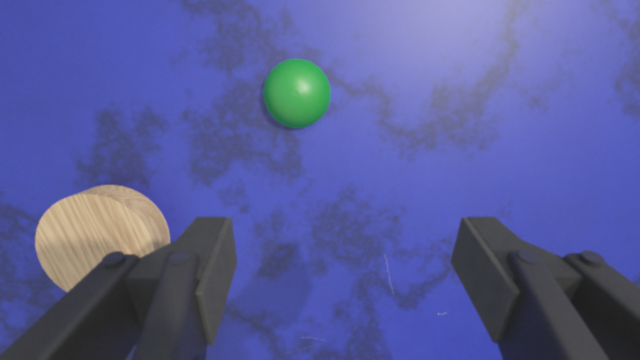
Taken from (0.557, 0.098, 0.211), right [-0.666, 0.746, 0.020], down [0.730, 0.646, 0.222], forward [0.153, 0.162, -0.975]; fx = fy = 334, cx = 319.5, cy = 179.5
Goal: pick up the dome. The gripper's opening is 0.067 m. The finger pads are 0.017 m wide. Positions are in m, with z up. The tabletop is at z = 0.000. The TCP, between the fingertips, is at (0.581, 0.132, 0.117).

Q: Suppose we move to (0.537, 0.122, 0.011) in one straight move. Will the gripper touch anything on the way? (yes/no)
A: yes

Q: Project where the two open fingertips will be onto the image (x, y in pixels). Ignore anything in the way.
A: (310, 105) and (424, 105)

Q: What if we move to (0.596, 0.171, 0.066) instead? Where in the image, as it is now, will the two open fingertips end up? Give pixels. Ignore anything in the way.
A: (304, 271) and (444, 270)

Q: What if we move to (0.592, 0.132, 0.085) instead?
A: (235, 228) and (402, 228)

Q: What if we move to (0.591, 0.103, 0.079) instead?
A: (183, 177) and (350, 177)

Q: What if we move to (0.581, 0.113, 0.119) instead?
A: (180, 202) and (413, 202)

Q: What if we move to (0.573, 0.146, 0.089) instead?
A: (293, 220) and (465, 220)

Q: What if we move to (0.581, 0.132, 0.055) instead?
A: (264, 189) and (402, 189)

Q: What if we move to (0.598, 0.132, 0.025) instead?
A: (252, 197) and (368, 197)
